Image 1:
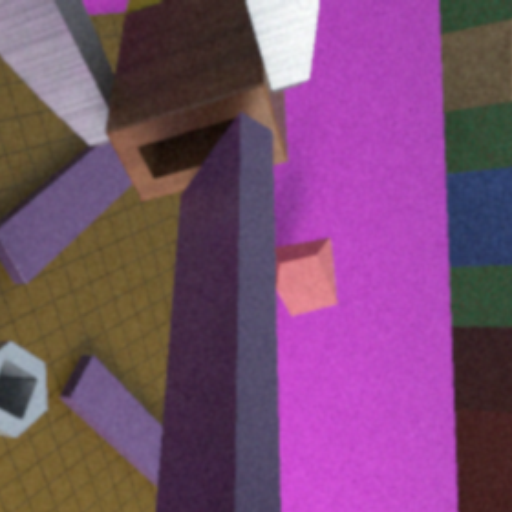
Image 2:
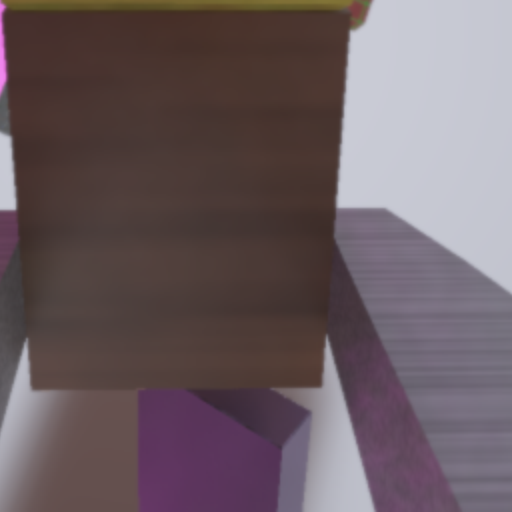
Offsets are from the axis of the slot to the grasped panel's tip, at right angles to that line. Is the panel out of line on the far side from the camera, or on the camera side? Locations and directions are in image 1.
On the camera side, 1.8 mm.

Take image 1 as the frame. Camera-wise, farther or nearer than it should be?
Nearer

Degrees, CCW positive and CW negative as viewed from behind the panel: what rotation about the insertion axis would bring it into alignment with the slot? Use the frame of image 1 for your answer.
-39°

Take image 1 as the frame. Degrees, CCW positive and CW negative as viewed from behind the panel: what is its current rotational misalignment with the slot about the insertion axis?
39°

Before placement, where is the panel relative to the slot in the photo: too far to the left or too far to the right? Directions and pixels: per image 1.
It's too far to the right.
